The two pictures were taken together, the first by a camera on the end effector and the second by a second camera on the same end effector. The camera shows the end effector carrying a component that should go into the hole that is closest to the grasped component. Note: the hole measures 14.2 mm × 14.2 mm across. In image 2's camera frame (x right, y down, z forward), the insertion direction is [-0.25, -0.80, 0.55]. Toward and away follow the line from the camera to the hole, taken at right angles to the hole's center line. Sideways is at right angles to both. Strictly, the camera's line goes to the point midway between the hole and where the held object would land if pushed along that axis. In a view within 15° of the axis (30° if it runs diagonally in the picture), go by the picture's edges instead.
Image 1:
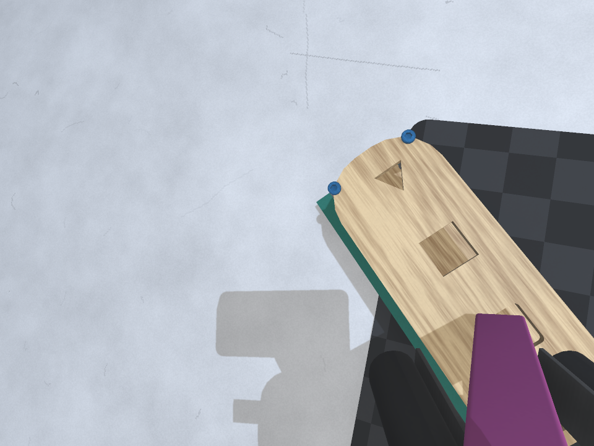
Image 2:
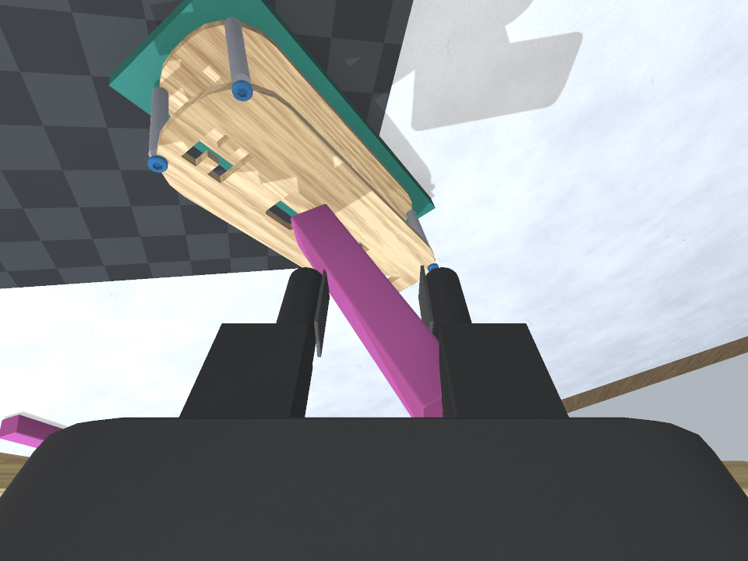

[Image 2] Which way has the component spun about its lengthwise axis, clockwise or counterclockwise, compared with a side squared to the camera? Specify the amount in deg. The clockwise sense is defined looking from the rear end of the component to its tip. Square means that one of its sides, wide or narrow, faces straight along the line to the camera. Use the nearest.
clockwise, 18.1 deg
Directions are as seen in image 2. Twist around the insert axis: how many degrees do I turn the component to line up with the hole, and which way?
31.5°, counterclockwise
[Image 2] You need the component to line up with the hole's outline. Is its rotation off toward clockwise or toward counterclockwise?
It's off toward clockwise.
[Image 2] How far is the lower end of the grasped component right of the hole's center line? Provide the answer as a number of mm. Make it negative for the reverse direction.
5.4
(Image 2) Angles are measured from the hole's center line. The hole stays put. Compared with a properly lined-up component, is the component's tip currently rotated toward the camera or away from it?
The tip is rotated 10.3° away from the camera.
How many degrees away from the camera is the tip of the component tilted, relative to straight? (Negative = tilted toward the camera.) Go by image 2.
10.3°
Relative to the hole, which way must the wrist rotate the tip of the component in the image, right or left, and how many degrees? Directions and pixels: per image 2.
Right, 14.6 degrees
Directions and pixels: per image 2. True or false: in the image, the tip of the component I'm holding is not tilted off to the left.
False
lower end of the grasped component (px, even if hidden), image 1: (500, 335)
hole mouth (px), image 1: (511, 332)
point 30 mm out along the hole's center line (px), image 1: (553, 351)
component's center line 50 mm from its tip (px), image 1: (510, 424)
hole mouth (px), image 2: (292, 211)
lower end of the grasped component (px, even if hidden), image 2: (311, 224)
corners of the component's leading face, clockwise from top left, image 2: (291, 217), (325, 203), (331, 232), (298, 245)
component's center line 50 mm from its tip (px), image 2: (382, 321)
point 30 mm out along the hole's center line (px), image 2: (306, 279)
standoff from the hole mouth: 7.9 mm
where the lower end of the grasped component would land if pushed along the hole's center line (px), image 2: (308, 208)
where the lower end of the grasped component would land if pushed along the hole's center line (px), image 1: (493, 331)
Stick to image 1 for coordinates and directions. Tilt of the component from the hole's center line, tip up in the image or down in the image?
up
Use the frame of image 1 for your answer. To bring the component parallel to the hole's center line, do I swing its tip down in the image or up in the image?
down
